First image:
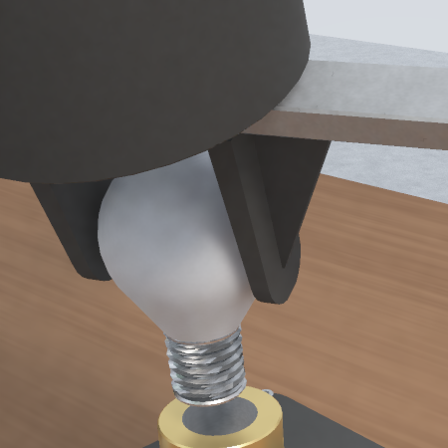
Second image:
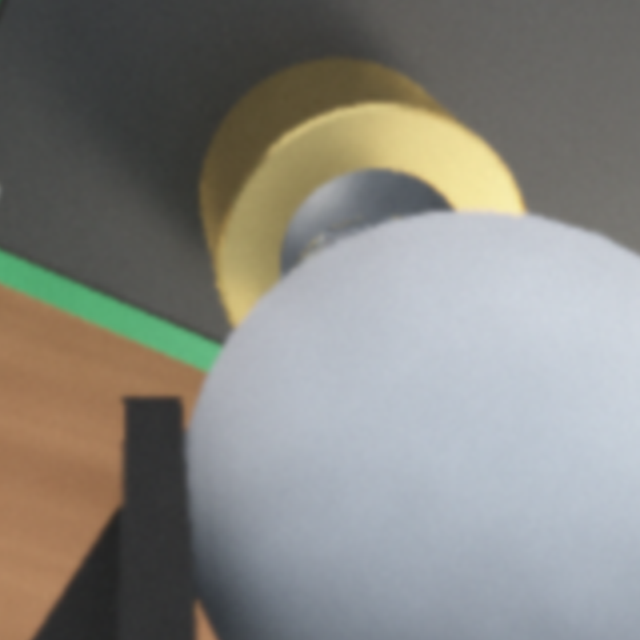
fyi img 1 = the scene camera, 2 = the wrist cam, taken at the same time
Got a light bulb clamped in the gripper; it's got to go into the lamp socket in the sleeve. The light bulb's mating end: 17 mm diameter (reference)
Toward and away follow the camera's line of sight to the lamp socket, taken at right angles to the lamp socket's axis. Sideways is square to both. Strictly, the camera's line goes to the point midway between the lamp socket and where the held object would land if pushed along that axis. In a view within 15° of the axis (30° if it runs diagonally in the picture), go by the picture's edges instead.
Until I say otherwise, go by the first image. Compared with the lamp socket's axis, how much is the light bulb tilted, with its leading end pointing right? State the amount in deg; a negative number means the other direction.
1

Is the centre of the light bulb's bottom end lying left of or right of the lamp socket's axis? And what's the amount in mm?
left, 1.8 mm

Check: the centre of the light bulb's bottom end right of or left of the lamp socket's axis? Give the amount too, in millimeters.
left, 1.8 mm

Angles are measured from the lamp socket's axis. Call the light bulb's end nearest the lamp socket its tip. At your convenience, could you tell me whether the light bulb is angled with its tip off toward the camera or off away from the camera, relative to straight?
Away

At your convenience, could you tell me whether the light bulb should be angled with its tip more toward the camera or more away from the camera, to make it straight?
Toward

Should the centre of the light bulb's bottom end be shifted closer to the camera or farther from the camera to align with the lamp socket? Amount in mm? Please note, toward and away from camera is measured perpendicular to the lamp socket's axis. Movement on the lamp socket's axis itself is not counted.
farther, 0.9 mm
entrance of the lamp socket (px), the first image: (220, 415)
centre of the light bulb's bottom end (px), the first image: (209, 388)
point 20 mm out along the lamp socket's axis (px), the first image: (213, 338)
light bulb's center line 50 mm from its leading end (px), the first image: (184, 181)
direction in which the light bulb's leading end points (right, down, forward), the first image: [0.01, 0.89, 0.46]
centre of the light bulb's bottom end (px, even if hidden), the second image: (375, 304)
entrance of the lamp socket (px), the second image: (374, 261)
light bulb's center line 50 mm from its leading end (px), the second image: (507, 586)
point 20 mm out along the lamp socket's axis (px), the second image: (414, 328)
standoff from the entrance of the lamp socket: 7.9 mm
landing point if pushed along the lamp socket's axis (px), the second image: (361, 279)
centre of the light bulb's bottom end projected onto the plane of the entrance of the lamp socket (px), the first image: (212, 417)
